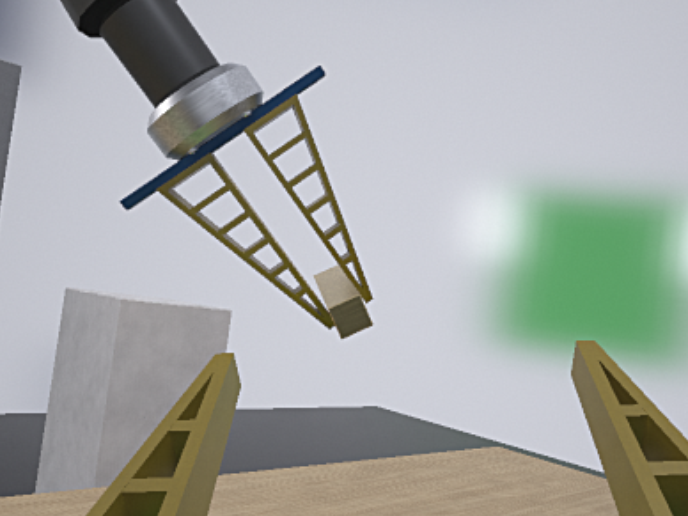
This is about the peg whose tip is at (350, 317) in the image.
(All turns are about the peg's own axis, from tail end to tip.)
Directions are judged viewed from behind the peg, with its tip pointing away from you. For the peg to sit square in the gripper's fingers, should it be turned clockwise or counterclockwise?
Clockwise
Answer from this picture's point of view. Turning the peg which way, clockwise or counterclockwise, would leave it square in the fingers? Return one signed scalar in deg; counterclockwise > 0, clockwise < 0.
11
